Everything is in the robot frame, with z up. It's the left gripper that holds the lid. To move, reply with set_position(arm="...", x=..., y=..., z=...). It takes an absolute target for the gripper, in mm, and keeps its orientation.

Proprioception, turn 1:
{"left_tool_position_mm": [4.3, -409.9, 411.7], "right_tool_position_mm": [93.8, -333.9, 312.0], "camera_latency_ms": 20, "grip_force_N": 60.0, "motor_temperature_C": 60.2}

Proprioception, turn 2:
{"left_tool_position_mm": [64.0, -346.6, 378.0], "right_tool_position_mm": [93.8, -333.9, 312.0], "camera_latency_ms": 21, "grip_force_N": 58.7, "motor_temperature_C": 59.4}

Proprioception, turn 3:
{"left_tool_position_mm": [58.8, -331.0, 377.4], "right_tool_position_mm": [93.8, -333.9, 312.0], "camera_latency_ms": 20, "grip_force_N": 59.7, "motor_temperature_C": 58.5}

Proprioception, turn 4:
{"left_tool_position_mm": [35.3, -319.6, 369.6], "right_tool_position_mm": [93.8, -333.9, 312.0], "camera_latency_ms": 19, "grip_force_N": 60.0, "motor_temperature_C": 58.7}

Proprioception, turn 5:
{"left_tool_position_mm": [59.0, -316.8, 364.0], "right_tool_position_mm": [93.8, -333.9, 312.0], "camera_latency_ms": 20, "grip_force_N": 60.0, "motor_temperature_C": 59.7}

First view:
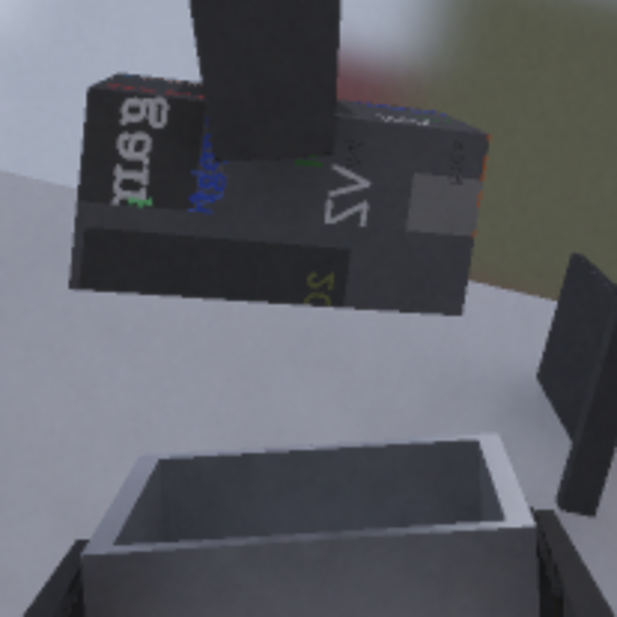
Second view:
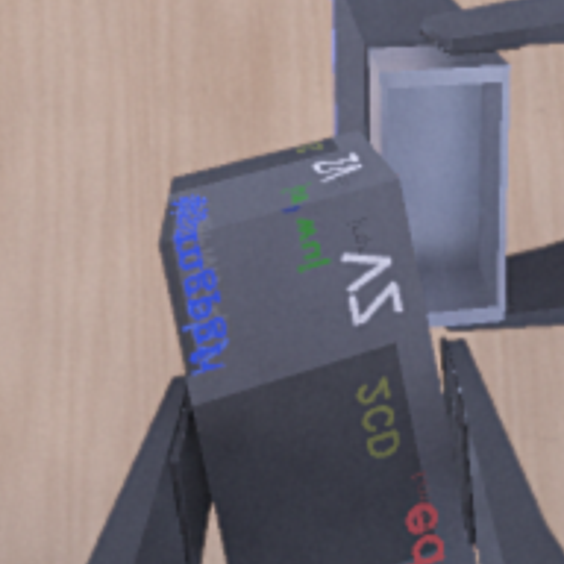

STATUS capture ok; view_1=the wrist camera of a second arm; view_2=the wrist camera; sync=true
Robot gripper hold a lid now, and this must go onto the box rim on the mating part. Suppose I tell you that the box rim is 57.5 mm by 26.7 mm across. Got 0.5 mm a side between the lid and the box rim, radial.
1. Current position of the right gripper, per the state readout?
[93.8, -333.9, 312.0]
